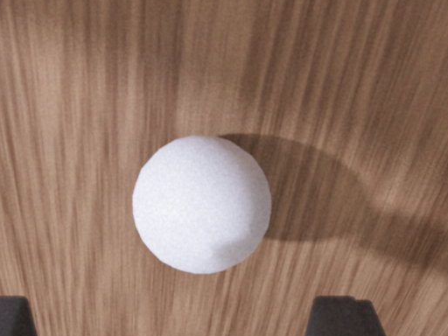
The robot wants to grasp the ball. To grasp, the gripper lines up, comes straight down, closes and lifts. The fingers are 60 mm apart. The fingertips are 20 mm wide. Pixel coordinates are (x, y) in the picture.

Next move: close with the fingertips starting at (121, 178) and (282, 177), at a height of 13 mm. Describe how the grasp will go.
It's held firmly, and lifts cleanly.
